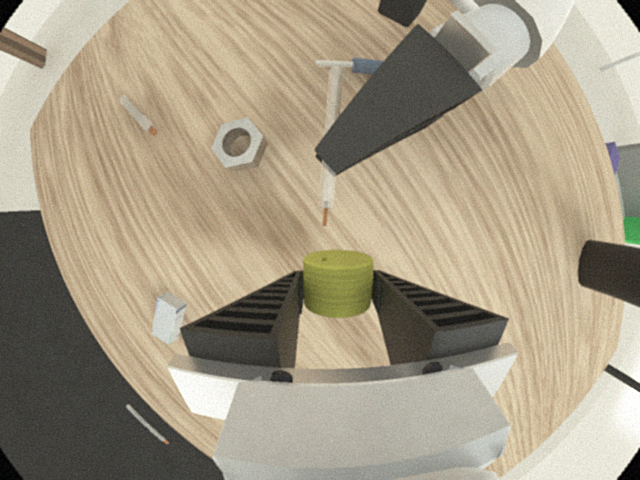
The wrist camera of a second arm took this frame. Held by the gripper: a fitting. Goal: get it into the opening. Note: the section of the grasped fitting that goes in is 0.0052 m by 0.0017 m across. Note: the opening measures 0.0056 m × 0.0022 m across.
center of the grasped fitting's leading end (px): (324, 225)
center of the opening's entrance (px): (324, 259)
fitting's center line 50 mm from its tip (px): (332, 116)
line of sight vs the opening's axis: 75°
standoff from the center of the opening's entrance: 0.0154 m
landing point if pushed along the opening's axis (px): (324, 259)
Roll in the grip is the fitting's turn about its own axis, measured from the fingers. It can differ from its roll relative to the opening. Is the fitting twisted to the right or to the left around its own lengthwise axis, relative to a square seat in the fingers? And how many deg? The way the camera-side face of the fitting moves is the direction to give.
Can't tell exactly from this view: somewhere between 7° left and 33° right. I'd look again from closer, or from another side.
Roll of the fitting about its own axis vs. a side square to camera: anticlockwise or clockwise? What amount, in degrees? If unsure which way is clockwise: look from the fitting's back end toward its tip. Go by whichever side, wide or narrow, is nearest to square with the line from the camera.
Hard to tell from this view: probably between 28° clockwise and 12° anticlockwise. A closer look or another angle would help.
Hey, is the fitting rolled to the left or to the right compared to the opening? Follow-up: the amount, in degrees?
Can't tell exactly from this view: somewhere between 6° left and 34° right. I'd look again from closer, or from another side.
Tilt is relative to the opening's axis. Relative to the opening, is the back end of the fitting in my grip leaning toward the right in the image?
Yes
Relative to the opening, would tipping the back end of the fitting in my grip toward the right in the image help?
No
